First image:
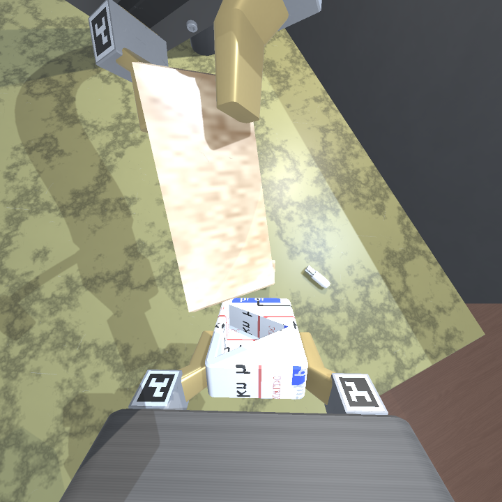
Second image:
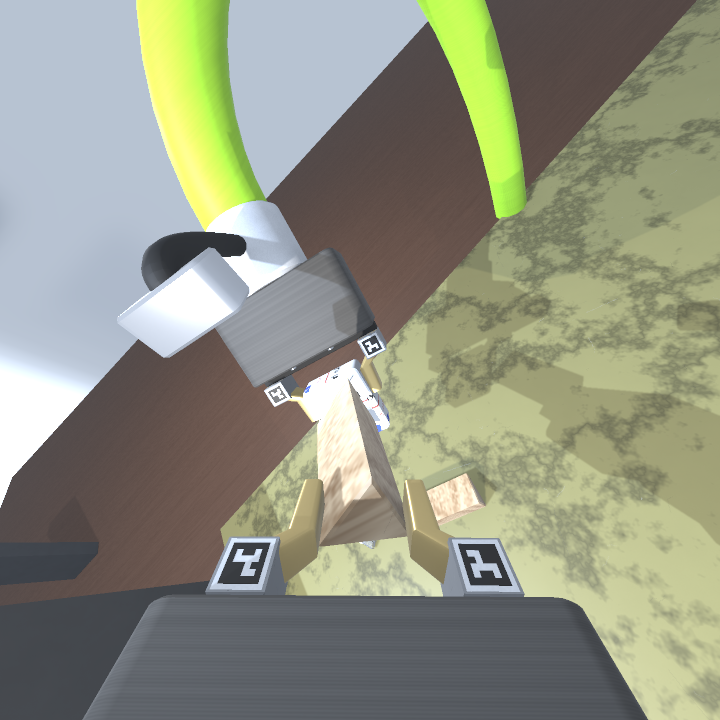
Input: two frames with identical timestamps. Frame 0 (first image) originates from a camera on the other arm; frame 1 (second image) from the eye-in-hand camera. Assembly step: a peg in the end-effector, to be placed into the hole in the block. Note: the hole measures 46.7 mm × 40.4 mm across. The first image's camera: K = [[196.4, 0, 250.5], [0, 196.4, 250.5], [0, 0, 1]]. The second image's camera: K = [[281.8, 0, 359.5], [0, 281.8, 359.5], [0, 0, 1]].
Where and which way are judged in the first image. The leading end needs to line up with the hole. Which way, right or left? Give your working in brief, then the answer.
Leading end at [227, 291], hole at [245, 324]
Gap along the axis ≈ 33.6 mm
Pushed straight in, it lands at [230, 345]
Its miss has a component of 15.7 px left
Scale that way ≈ 1.72 px/mm
Offset = 15.7 / 1.72 = 9.1 mm
Final answer: right

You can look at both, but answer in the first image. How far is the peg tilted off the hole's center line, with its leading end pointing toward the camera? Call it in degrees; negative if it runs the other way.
8

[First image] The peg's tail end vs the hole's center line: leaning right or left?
left

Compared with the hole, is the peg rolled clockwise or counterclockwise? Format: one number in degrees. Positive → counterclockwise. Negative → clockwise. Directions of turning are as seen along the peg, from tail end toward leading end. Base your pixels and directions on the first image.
-1

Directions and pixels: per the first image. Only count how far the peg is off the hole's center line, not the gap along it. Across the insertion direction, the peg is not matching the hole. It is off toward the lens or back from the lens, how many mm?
Toward the lens, 15.9 mm.
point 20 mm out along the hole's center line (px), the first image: [244, 296]
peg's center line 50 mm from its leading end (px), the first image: [208, 185]
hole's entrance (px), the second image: [353, 406]
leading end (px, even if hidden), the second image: [346, 407]
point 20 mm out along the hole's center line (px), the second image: [351, 420]
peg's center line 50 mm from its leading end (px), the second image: [356, 458]
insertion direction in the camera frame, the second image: [0.05, -0.34, 0.94]
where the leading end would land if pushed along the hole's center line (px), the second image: [350, 386]
